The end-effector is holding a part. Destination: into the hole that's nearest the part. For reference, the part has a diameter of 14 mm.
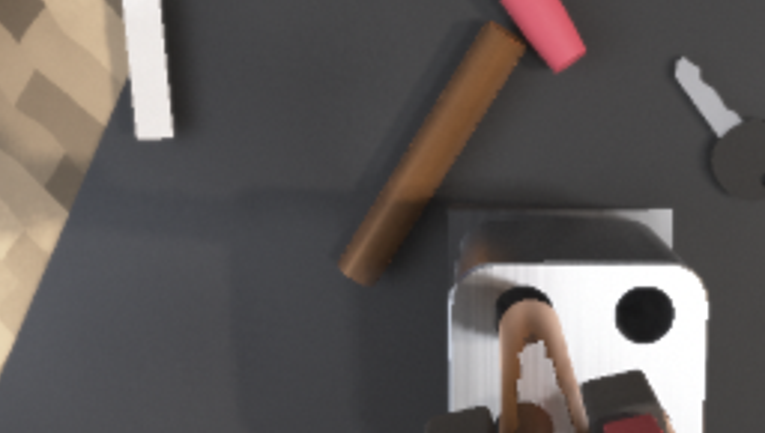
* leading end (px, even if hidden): (530, 329)
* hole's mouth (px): (523, 315)
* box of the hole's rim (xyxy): [492, 285, 554, 345]
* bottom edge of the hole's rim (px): (523, 345)
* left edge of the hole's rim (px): (492, 315)
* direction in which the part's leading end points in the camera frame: [0.00, -0.21, 0.98]
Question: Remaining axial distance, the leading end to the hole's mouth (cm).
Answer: Unclear from nearly end-on: roughly 0.6 to 3.1 cm. A look from the side would help.
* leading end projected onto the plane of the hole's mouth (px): (528, 316)
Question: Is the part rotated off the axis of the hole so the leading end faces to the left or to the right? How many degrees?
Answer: 0°
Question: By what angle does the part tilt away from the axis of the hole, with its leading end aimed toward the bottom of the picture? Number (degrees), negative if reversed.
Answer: 0
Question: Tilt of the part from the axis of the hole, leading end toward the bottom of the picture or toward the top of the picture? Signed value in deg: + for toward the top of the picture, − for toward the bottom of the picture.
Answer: 0
